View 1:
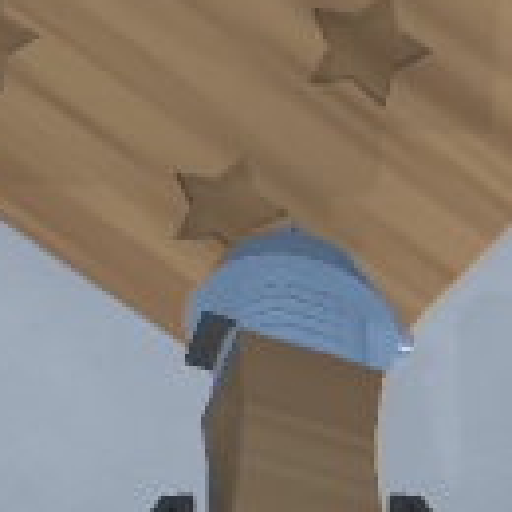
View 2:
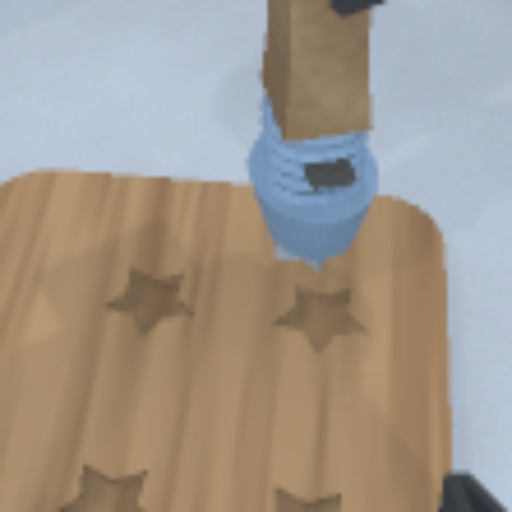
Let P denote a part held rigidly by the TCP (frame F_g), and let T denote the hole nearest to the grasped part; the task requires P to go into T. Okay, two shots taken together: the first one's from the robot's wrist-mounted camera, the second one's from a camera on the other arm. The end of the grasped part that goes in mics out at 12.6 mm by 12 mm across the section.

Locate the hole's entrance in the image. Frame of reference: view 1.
[226, 209]
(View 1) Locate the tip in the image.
[291, 259]
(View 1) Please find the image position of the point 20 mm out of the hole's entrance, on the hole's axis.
[208, 290]
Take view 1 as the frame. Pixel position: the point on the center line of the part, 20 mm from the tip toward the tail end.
[291, 348]
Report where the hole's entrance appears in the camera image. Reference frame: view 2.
[320, 315]
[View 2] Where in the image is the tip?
[309, 246]
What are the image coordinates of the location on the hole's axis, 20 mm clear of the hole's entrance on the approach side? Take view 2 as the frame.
[329, 231]
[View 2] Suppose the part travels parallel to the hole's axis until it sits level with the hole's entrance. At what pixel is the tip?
[307, 273]
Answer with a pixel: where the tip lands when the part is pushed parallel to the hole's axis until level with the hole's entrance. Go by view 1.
[294, 234]
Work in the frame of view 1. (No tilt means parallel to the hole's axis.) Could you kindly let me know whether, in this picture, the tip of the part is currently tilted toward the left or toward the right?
The tip is tilted toward the left.
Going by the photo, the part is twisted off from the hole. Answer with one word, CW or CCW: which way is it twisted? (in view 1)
CCW
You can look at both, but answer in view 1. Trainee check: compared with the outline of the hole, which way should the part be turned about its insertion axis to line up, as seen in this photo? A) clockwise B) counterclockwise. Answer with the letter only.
A
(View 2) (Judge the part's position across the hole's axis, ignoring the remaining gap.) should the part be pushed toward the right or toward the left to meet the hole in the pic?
toward the right
